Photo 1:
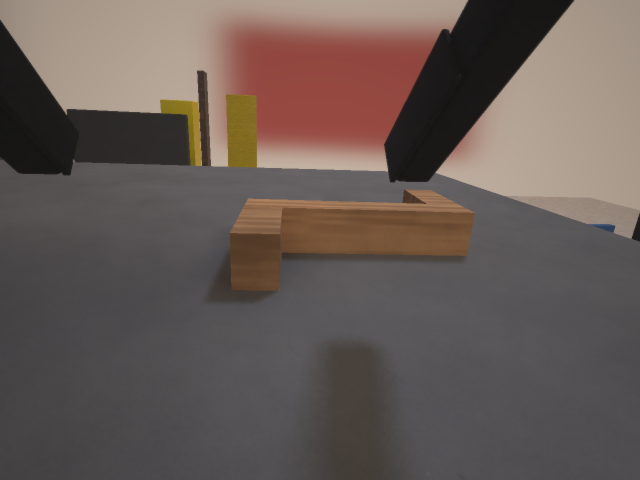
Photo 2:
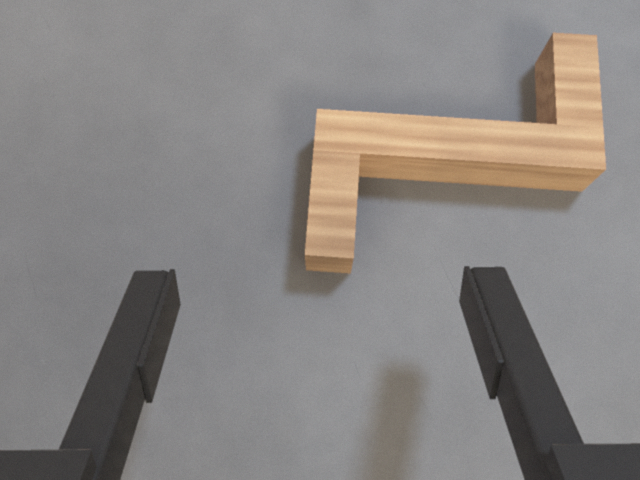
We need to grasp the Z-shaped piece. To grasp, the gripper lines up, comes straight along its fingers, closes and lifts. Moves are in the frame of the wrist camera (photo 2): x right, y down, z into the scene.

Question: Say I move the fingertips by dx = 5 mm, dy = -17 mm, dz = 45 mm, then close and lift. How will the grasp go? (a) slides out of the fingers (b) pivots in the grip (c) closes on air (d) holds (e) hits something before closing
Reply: d

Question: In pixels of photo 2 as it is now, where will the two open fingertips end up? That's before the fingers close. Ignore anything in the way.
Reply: [220, 231] and [446, 229]

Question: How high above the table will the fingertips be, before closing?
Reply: 10 mm

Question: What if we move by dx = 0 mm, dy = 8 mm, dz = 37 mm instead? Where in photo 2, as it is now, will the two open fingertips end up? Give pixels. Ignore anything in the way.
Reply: [202, 301] and [437, 298]

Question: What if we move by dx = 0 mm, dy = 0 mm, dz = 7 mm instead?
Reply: [183, 285] and [455, 282]

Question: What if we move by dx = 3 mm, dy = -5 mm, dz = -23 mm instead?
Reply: [170, 274] and [493, 271]

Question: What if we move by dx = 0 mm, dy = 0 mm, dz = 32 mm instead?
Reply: [200, 279] and [441, 277]
